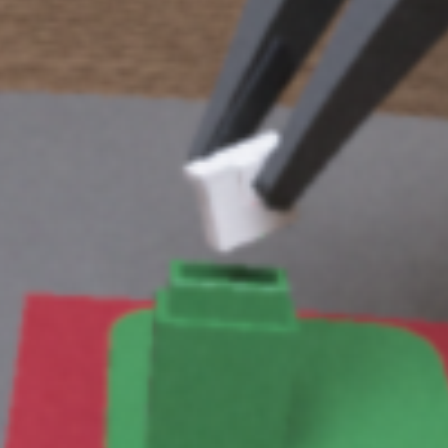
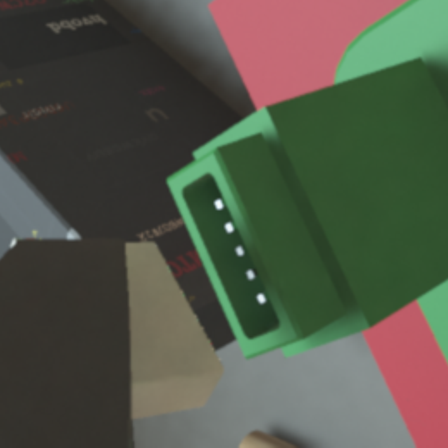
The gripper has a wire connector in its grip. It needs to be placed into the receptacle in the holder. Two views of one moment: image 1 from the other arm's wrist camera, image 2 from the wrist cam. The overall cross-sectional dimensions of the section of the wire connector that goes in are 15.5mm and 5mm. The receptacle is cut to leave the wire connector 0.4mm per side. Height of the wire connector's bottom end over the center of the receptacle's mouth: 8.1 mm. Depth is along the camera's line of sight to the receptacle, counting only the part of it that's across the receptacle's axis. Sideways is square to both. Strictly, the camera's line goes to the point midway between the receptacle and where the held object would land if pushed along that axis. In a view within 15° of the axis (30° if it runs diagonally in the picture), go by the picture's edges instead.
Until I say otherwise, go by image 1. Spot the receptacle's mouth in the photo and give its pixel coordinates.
(229, 274)
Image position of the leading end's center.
(254, 232)
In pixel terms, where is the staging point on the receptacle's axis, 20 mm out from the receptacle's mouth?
(240, 163)
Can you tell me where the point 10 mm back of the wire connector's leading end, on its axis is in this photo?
(242, 178)
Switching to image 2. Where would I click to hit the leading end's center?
(179, 319)
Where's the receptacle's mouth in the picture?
(229, 256)
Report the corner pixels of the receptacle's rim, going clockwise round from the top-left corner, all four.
(179, 189), (211, 170), (282, 327), (246, 341)
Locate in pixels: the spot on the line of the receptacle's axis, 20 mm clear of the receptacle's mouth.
(60, 333)
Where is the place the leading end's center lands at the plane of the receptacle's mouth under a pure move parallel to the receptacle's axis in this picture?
(240, 289)
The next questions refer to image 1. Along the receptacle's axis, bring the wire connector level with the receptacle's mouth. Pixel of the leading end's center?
(249, 276)
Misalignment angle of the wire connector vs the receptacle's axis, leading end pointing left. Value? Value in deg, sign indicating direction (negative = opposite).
-16.0
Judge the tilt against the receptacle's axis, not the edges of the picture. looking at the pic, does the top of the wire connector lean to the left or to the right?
left
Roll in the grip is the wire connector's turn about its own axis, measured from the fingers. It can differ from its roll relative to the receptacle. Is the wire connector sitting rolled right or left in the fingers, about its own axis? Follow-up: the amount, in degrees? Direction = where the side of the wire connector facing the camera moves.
21.9° left
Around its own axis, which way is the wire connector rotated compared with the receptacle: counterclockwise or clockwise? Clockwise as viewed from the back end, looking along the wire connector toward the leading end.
counterclockwise
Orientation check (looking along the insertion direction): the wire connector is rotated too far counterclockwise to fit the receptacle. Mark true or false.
True
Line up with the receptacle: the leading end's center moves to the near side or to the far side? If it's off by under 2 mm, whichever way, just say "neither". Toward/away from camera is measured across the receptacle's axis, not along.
neither
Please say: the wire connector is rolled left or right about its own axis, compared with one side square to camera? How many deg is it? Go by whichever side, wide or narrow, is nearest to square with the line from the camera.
27.4° right
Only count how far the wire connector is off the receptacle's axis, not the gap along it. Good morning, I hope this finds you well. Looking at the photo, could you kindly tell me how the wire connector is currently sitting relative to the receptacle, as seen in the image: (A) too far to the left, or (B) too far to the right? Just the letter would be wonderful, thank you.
B
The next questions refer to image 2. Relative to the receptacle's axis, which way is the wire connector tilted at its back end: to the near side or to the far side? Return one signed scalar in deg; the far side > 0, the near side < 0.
+0.7
